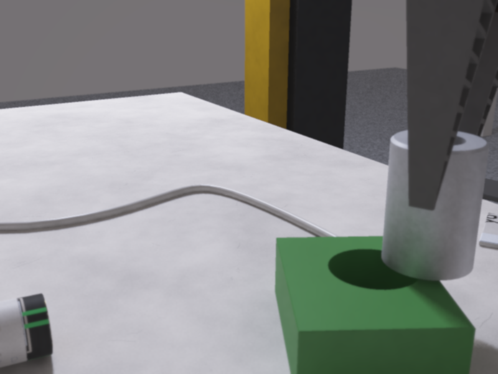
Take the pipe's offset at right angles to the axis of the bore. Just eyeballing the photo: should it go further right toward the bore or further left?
It should go further left.
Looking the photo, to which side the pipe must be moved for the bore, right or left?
Left
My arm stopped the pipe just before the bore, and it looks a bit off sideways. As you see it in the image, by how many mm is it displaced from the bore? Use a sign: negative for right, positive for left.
-22.4 mm
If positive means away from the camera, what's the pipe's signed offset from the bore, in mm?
+10.9 mm
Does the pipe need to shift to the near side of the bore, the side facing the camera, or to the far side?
near
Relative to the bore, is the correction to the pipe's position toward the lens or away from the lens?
Toward the lens
